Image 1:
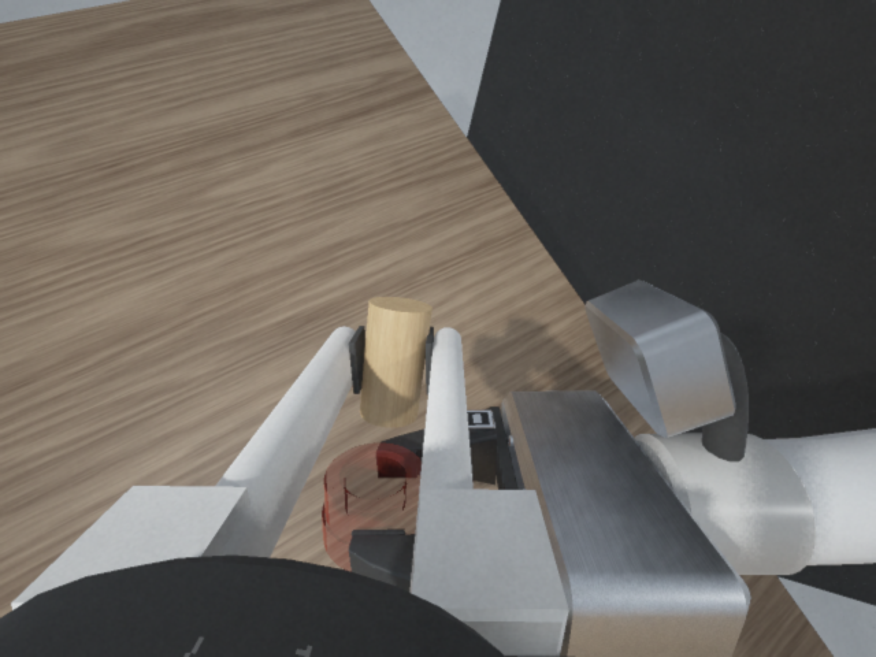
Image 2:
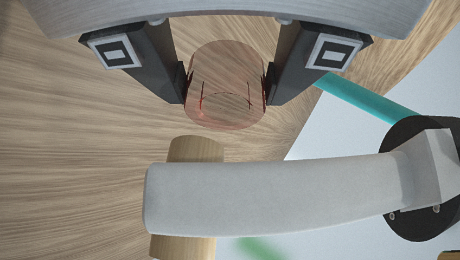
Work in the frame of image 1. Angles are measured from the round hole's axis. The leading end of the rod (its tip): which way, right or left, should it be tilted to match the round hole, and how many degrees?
Right, 5°
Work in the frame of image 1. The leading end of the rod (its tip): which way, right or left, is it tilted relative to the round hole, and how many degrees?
Left, 5°
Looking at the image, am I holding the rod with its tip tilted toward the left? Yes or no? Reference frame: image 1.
Yes
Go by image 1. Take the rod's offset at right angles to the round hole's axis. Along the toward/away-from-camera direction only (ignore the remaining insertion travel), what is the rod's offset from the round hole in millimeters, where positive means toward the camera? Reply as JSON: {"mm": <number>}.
{"mm": -10}
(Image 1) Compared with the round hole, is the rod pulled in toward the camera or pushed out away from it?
Pushed out
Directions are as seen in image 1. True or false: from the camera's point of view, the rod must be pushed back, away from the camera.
False
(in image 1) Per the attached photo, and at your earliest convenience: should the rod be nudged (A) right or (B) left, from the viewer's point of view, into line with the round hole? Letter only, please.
B
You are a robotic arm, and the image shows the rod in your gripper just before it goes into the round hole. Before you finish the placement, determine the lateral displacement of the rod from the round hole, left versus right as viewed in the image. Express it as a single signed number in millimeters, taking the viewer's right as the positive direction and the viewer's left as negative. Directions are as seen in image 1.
+5 mm
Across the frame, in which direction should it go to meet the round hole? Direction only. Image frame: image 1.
left
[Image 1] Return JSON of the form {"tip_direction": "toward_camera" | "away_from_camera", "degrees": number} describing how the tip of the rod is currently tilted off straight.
{"tip_direction": "toward_camera", "degrees": 2}
